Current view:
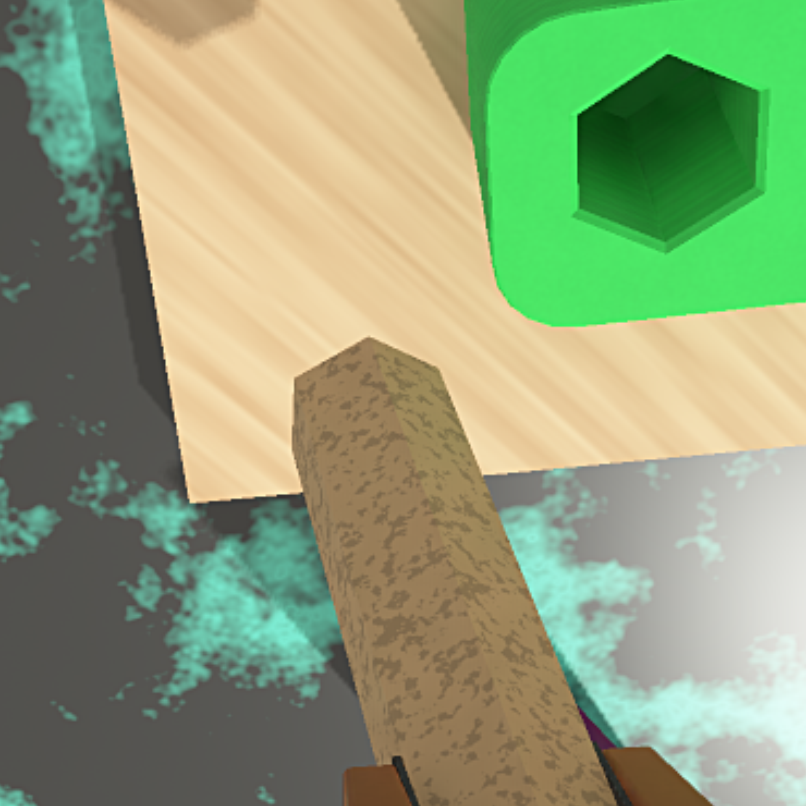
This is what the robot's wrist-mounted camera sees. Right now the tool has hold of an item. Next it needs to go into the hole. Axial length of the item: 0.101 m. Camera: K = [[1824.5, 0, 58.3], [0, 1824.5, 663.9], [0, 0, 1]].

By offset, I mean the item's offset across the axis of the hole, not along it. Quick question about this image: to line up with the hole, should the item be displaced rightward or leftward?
It should be displaced rightward.

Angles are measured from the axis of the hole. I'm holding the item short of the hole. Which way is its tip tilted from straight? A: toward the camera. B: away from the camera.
A

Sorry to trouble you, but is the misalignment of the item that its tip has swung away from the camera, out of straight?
No

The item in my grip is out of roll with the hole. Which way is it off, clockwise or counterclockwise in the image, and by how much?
Clockwise, by 7.8°.

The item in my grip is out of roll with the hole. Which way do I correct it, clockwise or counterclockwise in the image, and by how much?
Counterclockwise, by 7.8°.

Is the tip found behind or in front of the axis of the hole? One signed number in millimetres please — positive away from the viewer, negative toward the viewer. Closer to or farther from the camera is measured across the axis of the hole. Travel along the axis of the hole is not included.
21.7

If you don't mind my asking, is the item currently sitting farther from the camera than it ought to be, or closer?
farther
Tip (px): (364, 409)
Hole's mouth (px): (667, 154)
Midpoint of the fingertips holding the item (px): (491, 797)
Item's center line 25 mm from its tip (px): (406, 534)
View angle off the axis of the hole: 25.4 deg
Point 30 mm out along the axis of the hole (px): (714, 286)
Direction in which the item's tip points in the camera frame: [-0.05, -0.64, 0.77]
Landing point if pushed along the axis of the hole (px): (363, 397)
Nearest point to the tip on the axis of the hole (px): (671, 164)
